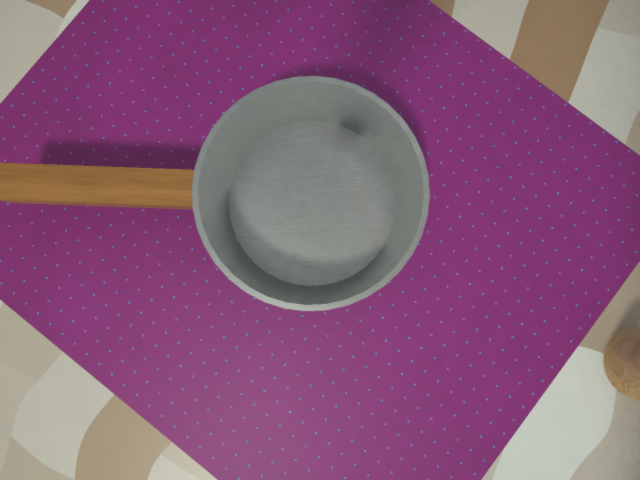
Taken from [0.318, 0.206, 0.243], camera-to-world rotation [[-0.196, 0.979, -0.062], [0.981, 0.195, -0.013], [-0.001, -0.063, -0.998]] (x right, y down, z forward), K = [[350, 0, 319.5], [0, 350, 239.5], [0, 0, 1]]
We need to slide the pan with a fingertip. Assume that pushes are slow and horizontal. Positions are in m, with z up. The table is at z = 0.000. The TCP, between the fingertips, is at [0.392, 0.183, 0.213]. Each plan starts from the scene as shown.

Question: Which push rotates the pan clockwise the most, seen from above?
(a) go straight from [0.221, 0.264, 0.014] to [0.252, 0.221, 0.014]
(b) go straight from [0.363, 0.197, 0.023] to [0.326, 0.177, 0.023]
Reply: (b)

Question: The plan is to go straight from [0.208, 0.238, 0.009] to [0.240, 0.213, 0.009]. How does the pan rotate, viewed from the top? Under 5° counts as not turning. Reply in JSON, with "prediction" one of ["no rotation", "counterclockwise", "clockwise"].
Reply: {"prediction": "no rotation"}

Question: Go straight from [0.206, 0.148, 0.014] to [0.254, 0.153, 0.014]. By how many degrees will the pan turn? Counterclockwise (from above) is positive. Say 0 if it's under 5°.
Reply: 15

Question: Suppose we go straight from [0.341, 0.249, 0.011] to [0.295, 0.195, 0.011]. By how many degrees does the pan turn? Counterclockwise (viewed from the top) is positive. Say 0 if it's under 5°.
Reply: 0

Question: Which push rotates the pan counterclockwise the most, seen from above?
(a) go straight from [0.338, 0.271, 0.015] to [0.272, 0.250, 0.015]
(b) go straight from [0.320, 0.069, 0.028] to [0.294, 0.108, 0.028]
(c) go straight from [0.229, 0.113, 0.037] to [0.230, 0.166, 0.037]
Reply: (a)

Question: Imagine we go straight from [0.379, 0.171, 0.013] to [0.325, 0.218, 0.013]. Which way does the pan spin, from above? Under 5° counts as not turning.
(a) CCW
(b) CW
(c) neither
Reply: a

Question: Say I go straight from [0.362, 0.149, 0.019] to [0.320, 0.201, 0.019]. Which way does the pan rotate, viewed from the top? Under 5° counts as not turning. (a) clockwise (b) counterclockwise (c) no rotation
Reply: b

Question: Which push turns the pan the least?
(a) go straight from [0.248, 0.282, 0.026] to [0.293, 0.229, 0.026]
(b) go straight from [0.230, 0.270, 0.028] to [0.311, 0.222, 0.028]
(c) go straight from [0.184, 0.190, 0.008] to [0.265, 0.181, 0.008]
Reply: (c)
